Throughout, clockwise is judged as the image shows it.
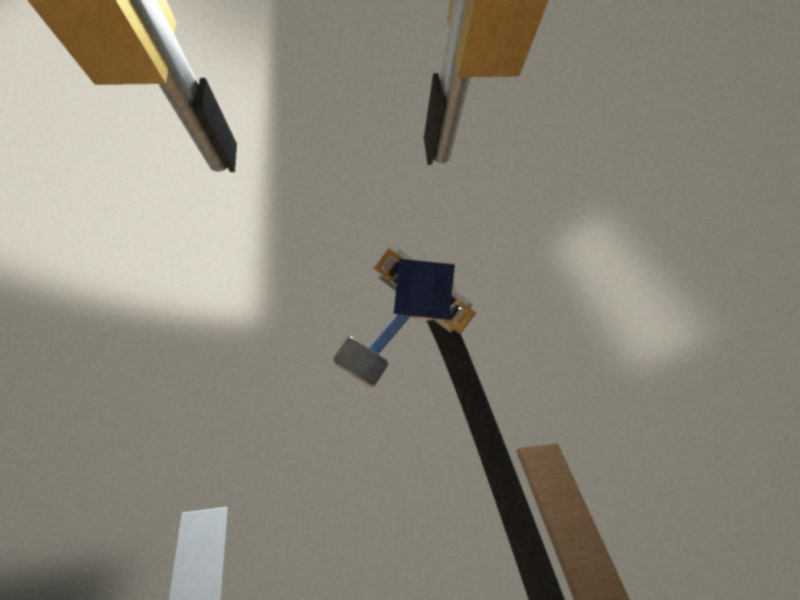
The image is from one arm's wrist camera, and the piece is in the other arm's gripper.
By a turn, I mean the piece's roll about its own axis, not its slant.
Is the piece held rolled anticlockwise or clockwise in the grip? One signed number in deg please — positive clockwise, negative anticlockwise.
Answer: -31
